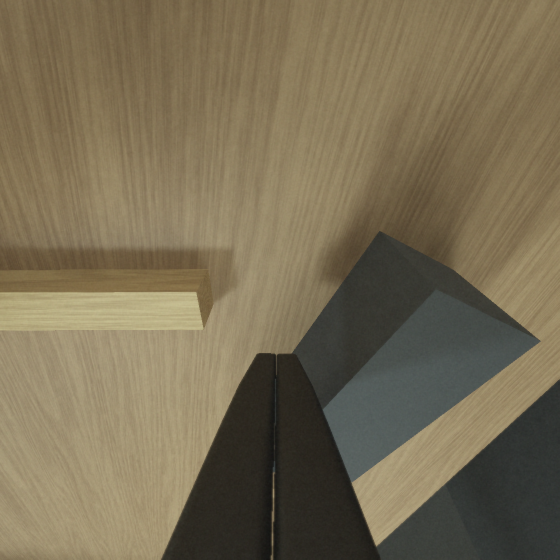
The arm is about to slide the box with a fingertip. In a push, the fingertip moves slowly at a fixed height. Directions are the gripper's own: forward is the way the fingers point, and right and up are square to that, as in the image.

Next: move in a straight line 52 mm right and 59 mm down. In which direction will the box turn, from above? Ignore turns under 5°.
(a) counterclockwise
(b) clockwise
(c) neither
a
